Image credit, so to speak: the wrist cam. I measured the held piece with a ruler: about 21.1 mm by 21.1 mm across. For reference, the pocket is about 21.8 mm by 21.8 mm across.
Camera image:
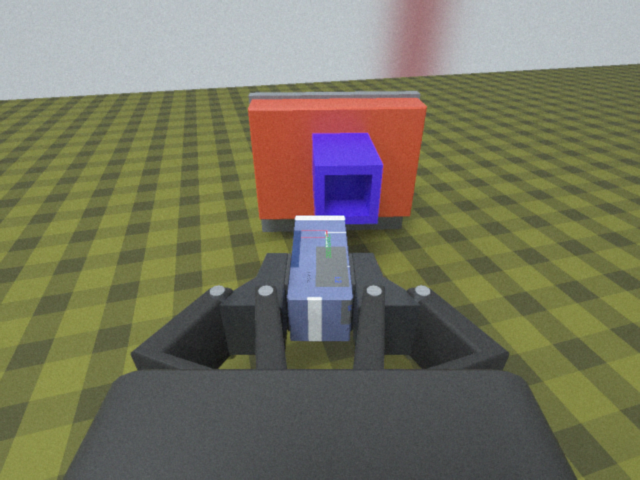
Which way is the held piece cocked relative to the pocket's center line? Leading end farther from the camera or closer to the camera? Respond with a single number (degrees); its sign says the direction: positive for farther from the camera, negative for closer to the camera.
-1
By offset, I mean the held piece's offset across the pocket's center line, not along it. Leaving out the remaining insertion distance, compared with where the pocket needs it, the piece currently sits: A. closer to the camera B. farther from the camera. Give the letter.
B
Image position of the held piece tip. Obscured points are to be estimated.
(319, 235)
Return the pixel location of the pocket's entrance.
(347, 196)
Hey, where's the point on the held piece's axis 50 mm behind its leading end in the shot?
(319, 316)
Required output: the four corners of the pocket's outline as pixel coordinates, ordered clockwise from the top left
(324, 175), (372, 174), (369, 215), (324, 216)
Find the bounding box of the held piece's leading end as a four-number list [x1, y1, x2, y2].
[297, 216, 342, 252]
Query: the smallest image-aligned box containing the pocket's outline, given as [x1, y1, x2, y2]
[324, 174, 372, 216]
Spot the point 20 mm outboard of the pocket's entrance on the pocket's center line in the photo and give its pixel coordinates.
(352, 217)
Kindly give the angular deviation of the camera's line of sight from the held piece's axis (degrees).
34°
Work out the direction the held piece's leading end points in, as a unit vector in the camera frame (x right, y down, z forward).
[0.00, -0.57, 0.82]
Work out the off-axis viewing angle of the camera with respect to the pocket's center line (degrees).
28°
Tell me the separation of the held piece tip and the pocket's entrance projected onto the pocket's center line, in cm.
1.46 cm
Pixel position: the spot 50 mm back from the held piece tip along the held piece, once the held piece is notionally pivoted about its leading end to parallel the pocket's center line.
(326, 314)
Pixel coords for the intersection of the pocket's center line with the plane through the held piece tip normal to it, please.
(351, 211)
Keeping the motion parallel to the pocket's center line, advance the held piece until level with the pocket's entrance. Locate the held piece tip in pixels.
(318, 218)
